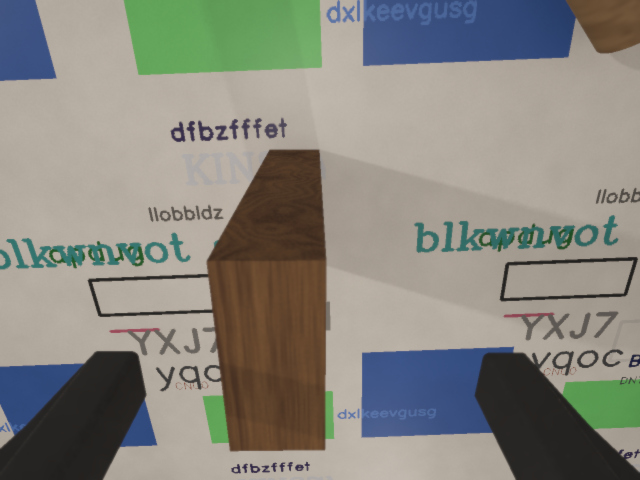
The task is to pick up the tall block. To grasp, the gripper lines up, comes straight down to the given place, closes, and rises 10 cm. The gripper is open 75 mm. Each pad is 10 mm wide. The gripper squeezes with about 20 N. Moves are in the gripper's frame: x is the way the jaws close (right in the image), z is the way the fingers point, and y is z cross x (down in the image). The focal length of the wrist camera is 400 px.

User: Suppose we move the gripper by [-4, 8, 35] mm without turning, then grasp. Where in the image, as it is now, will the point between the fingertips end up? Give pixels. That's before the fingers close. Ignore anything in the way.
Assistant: [299, 315]

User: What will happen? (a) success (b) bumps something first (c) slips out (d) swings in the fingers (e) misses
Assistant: a
